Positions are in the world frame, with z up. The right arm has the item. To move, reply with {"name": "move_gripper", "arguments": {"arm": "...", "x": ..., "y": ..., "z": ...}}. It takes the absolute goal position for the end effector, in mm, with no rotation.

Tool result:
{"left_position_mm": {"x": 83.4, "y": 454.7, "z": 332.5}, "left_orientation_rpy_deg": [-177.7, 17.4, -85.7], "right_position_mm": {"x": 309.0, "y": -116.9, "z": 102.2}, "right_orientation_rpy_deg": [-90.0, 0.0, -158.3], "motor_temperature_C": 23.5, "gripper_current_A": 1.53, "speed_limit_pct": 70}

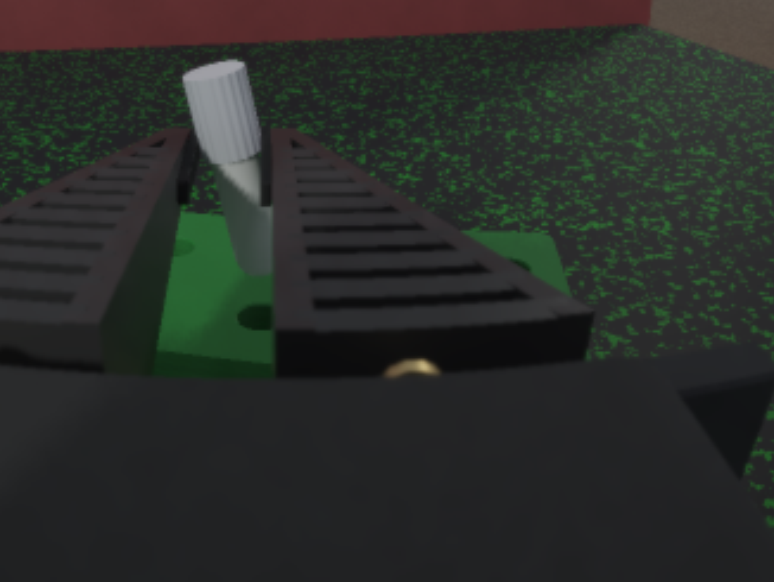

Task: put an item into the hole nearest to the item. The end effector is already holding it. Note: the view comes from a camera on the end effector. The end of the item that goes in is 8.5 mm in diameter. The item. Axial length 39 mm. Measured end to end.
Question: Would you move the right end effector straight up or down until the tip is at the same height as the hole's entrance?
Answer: {"name": "move_gripper", "arguments": {"arm": "right", "x": 309.0, "y": -116.9, "z": 90.7}}
